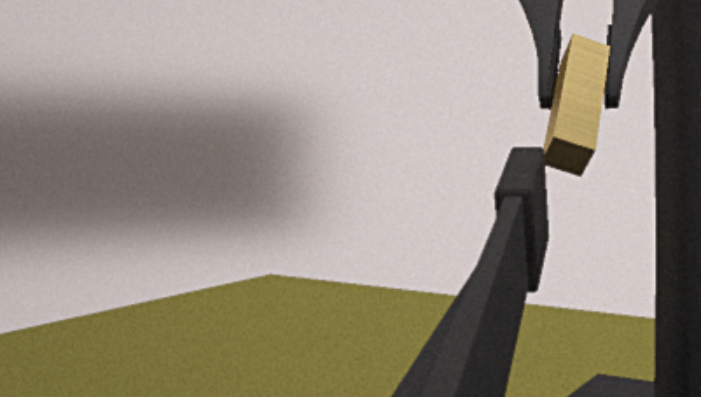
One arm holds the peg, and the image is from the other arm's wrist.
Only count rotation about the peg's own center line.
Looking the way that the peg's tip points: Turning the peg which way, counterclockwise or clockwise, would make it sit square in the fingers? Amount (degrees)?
clockwise, 23.8 deg
